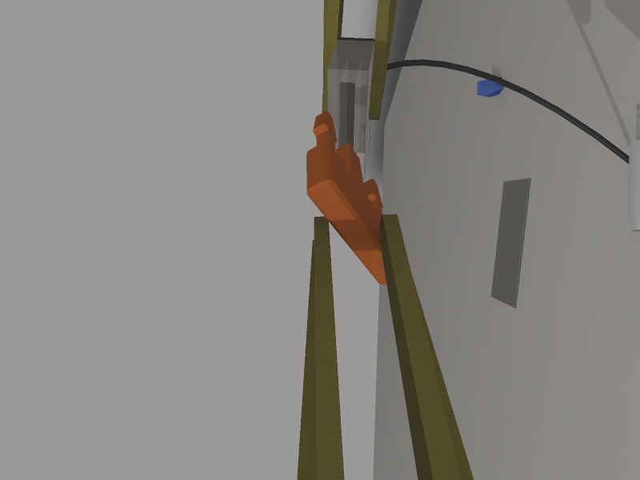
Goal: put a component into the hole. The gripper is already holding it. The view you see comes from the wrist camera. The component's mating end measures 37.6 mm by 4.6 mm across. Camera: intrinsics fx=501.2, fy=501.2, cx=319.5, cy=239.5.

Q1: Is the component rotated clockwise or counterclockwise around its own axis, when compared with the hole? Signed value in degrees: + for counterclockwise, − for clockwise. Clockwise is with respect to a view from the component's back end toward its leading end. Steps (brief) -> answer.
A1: Across its leading end, its midline runs from (342, 156) to (354, 150)
Matched to the hole, that would run from (341, 153) to (355, 153)
So it's rolled about 31° counterclockwise
=> 31
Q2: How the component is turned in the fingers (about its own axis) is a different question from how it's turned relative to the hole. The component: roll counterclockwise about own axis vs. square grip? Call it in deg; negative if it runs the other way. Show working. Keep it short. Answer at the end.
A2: Across its leading end, its midline runs from (342, 156) to (354, 150)
Square in the fingers, that would run from (341, 153) to (355, 153)
So it's rolled about 31° counterclockwise
=> 31
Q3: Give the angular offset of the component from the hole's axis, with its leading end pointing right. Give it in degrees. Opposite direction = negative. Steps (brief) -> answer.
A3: Leading end at (348, 153)
30 mm back along its center line: (355, 212)
If it were straight, that would be at (335, 212)
The difference has a component of 19.4 px right
At about 3.54 px/mm, that's 19.4 / 3.54 = 5.5 mm
Its back end leans asin(5.5 / 30) = 11° that way, so its leading end points left
=> -11
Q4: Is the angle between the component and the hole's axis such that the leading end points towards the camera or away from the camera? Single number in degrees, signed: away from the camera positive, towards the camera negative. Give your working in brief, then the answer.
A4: Leading end at (348, 153)
30 mm back along its center line: (355, 212)
If it were straight, that would be at (335, 212)
The difference has a component of 3.3 px towards the camera
At about 2.7 px/mm, that's 3.3 / 2.7 = 1.2 mm
Its back end leans asin(1.2 / 30) = 2° that way, so its leading end points away from the camera
=> 2
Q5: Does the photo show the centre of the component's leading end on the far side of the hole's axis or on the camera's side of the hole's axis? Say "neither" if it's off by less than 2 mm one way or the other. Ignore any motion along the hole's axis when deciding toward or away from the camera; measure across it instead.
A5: neither
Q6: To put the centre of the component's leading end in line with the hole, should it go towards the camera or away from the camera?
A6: Away
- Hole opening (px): (346, 134)
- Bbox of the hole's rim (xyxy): [339, 81, 355, 179]
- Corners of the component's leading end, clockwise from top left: (314, 117), (327, 110), (378, 185), (366, 191)
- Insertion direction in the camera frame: [0.16, -0.68, 0.72]
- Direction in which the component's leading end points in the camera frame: [-0.03, -0.68, 0.73]
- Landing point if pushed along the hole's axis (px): (352, 131)
